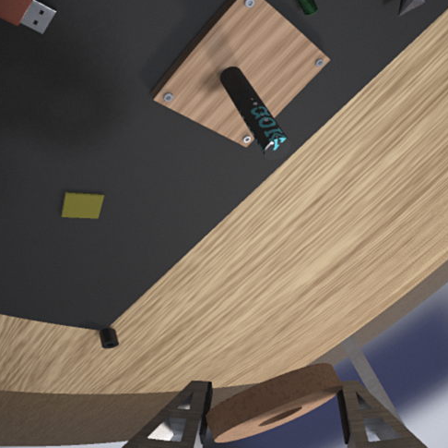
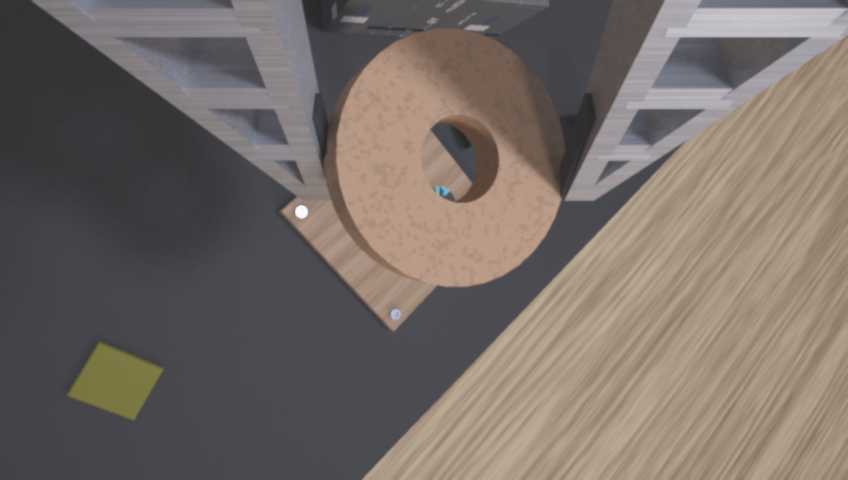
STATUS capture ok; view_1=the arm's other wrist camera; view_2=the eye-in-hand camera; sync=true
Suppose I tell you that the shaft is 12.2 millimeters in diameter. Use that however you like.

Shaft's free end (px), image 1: (277, 149)
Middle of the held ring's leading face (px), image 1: (269, 394)
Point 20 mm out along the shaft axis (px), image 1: (298, 182)
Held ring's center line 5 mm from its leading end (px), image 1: (277, 410)
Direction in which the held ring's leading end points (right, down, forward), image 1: [-0.40, -0.67, 0.62]
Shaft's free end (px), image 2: (439, 204)
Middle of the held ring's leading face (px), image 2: (440, 163)
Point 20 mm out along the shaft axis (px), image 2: (468, 203)
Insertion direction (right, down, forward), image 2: [-0.40, -0.03, 0.91]
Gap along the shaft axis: 89.7 mm
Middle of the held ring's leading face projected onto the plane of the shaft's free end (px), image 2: (313, 190)
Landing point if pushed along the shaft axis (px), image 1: (178, 173)
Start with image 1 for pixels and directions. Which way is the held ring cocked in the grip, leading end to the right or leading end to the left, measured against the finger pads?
Left
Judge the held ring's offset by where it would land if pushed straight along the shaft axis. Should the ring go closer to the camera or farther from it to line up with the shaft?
Farther
